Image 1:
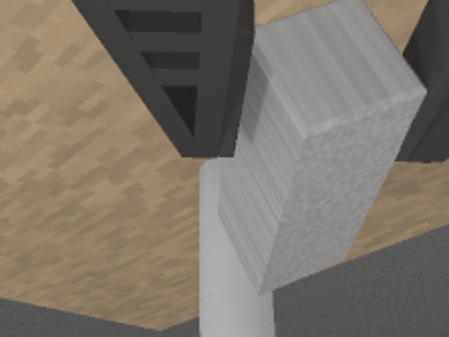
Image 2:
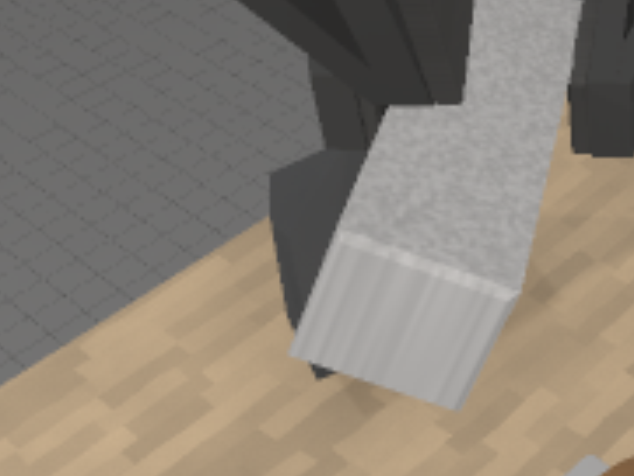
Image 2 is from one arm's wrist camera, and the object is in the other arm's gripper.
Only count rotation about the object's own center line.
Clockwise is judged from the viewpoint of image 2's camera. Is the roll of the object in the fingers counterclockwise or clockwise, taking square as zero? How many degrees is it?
24.0 degrees clockwise
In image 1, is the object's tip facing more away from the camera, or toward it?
Away
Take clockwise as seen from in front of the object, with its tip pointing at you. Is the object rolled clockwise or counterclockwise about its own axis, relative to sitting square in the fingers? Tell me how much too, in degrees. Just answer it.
24.0 degrees clockwise
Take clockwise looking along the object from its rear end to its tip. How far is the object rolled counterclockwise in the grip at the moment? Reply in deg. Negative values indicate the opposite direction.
24.0
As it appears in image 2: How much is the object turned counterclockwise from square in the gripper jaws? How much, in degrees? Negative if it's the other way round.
-24.0
